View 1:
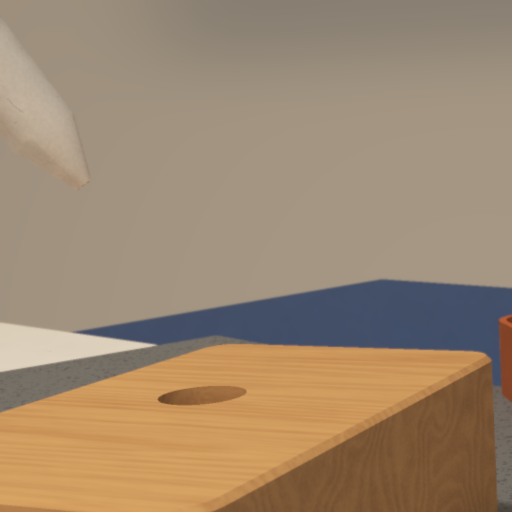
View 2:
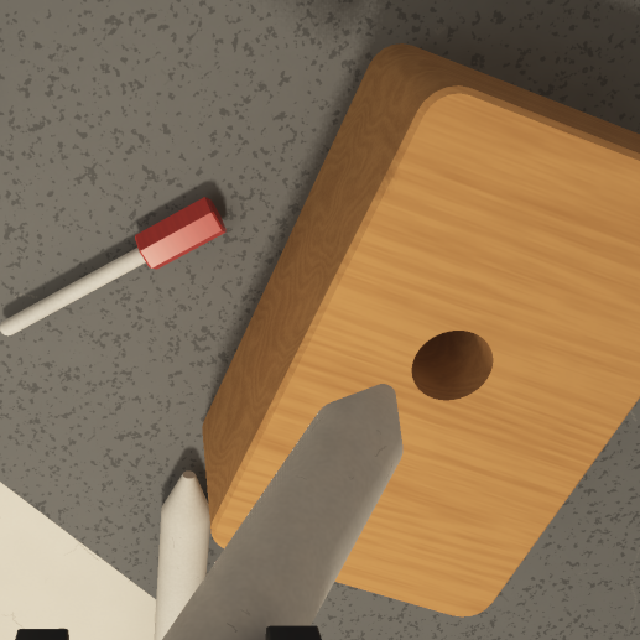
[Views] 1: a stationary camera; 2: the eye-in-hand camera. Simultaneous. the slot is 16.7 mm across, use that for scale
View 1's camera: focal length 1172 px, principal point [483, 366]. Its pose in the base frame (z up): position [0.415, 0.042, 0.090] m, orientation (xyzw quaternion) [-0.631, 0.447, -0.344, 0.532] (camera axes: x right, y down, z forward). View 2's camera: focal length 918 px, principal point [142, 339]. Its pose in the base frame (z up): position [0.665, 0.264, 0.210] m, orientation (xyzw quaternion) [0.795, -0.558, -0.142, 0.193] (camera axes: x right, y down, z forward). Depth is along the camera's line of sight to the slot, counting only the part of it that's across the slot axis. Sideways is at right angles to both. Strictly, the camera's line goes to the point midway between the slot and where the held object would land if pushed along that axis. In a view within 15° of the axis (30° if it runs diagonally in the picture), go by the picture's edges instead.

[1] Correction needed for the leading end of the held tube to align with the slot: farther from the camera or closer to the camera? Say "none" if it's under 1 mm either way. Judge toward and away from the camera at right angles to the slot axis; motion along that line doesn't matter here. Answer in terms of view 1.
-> closer
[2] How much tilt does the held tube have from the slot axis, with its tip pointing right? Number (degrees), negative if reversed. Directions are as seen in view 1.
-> 32
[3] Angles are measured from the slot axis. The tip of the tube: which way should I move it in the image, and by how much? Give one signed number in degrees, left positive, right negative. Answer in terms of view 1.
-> 32°
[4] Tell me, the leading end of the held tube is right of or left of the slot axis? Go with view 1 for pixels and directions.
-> left
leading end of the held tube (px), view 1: [84, 184]
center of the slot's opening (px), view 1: [202, 395]
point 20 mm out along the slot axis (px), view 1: [193, 291]
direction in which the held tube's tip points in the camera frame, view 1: [0.55, 0.79, 0.27]
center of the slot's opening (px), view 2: [452, 366]
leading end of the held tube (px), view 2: [385, 392]
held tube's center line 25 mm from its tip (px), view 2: [326, 489]
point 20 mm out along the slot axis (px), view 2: [483, 418]
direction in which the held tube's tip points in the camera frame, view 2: [0.52, -0.51, 0.69]
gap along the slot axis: 40 mm
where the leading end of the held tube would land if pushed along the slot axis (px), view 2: [340, 288]
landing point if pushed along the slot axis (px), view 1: [105, 380]
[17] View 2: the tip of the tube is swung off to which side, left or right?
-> right
